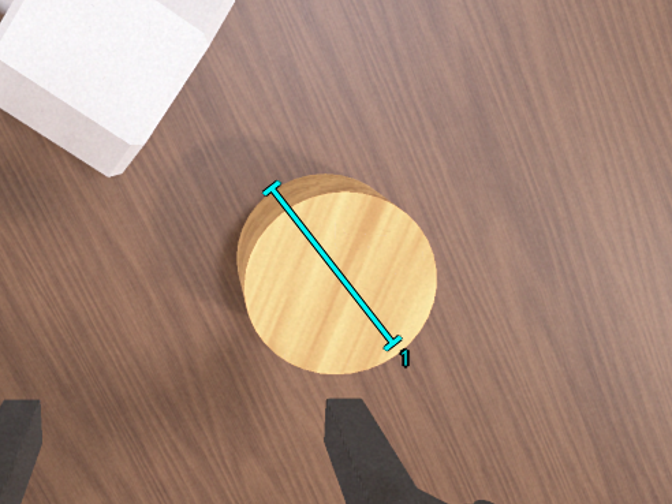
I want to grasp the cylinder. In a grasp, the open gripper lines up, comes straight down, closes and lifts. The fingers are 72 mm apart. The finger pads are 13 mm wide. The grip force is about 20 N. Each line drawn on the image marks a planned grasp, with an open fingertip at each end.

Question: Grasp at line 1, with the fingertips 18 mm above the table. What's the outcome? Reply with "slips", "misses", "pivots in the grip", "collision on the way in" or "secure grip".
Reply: secure grip
